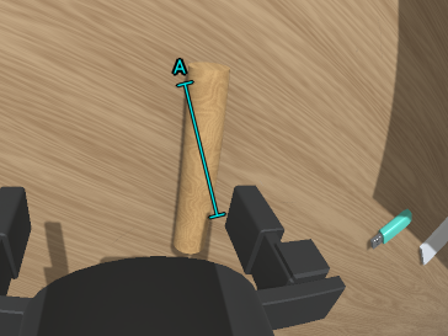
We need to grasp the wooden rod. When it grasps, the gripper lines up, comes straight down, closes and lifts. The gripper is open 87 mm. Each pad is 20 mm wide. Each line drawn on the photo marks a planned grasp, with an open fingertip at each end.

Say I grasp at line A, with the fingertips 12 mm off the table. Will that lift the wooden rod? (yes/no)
no
